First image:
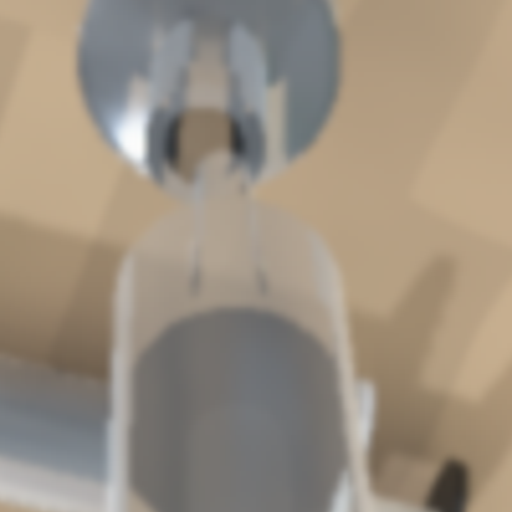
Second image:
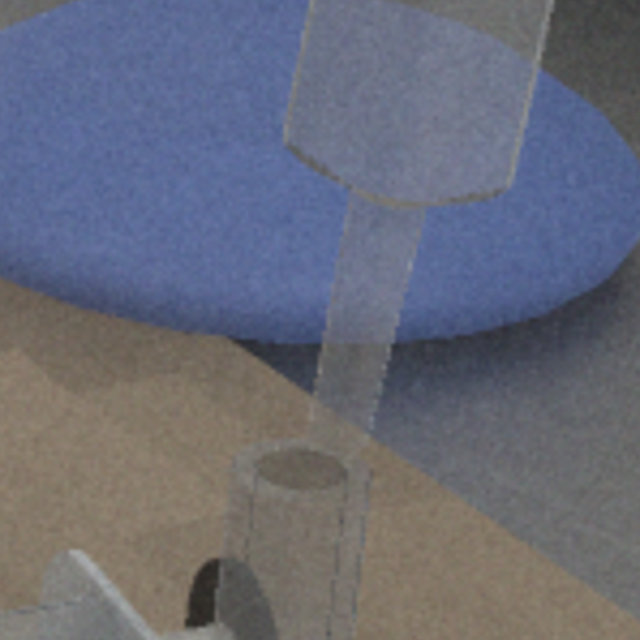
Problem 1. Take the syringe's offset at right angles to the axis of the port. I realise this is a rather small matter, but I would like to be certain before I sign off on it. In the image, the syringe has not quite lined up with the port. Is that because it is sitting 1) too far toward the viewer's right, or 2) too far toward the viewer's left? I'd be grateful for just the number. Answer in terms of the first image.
1

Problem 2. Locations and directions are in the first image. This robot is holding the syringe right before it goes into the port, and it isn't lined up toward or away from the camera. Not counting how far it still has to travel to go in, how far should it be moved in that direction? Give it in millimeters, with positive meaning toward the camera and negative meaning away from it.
+1.7 mm

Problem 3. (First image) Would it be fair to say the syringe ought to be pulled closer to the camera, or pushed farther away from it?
pulled

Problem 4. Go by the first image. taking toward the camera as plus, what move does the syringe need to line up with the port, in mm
+1.7 mm

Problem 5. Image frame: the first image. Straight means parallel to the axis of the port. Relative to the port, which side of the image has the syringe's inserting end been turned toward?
Left

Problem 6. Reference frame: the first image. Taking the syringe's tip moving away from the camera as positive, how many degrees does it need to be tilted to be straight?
5°

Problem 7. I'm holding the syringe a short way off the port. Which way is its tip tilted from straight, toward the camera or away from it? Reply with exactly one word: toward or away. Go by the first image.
toward

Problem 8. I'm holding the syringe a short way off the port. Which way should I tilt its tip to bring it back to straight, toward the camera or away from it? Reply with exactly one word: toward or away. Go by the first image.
away
